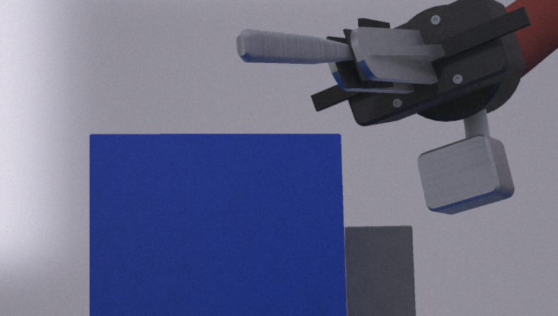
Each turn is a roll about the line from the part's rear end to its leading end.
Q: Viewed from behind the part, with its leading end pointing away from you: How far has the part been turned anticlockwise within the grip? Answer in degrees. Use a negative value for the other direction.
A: 17.6
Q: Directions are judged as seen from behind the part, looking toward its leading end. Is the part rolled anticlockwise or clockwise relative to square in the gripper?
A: anticlockwise
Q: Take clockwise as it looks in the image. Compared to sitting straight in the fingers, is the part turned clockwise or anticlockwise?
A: clockwise
